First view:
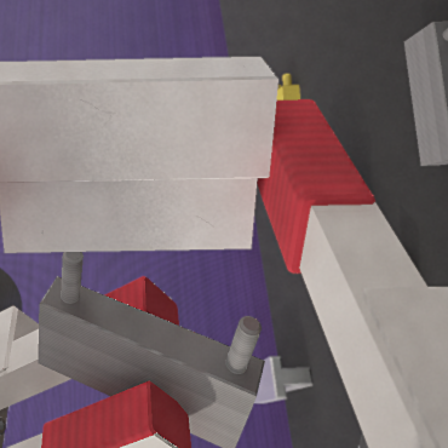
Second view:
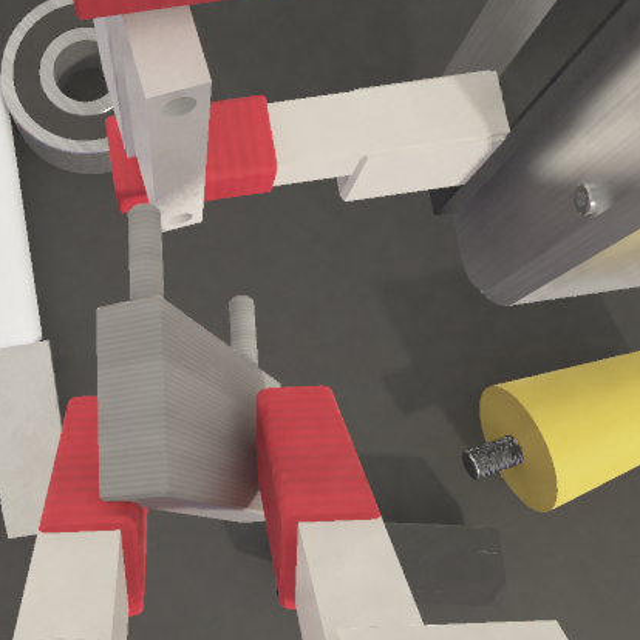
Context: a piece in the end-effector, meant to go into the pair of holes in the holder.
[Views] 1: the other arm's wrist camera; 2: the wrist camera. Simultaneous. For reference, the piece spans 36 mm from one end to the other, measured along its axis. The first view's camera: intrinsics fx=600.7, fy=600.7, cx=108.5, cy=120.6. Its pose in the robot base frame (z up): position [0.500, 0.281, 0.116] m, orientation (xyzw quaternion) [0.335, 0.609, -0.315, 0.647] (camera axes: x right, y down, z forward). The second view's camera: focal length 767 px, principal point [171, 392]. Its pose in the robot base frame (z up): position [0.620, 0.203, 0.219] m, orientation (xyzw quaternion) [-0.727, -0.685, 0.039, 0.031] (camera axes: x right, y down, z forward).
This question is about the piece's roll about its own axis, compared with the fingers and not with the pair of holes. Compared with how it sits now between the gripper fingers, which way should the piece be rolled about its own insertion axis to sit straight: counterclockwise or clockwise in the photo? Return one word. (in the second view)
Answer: clockwise
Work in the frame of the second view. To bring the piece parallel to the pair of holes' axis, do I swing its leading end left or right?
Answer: left
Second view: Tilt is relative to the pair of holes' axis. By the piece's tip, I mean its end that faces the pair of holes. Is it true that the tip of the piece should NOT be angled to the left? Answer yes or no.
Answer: no
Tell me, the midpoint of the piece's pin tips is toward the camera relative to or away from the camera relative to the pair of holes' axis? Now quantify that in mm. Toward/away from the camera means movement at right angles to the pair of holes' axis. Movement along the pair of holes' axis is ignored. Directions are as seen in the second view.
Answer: 5.7 mm away
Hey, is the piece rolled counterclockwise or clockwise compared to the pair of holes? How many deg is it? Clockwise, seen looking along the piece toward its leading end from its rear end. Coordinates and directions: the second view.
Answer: 23 degrees counterclockwise
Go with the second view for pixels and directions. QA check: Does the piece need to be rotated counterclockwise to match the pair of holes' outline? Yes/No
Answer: No
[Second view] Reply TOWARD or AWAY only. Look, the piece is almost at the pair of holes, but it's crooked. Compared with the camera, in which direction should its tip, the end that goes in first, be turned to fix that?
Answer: TOWARD
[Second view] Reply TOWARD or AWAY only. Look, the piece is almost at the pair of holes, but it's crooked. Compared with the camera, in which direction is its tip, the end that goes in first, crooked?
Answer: AWAY
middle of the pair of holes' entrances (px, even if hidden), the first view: [126, 238]
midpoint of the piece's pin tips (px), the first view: [158, 287]
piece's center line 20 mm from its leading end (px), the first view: [145, 349]
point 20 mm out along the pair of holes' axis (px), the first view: [128, 325]
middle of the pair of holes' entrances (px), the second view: [179, 172]
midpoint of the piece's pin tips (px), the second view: [199, 260]
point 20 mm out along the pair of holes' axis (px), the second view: [218, 309]
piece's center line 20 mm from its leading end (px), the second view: [206, 396]
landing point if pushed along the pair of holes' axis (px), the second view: [179, 189]
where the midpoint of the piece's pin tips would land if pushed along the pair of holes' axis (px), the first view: [158, 237]
